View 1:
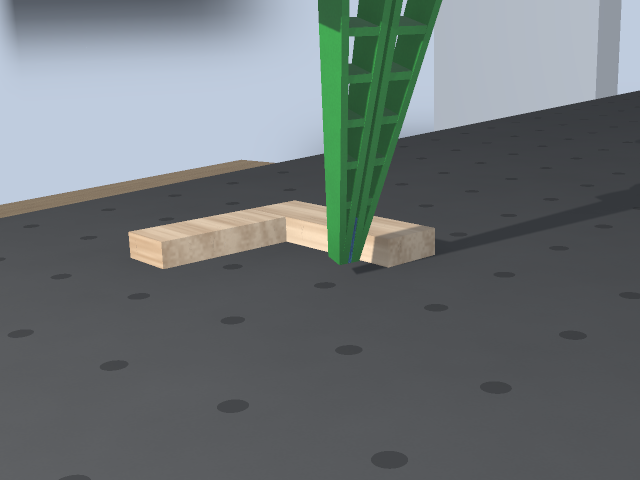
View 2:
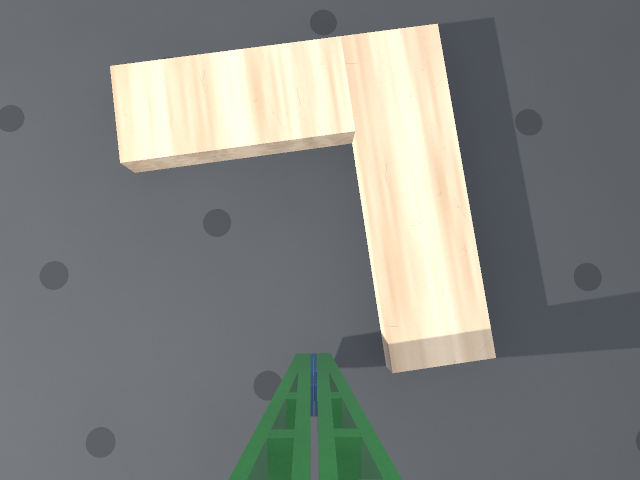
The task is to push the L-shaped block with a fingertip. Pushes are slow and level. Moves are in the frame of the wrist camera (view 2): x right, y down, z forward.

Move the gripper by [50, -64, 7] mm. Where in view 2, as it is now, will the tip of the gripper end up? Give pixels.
[477, 148]

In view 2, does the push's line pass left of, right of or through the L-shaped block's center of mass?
Right of it

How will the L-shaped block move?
It slides, and turns counterclockwise by about 45° (seen from above).
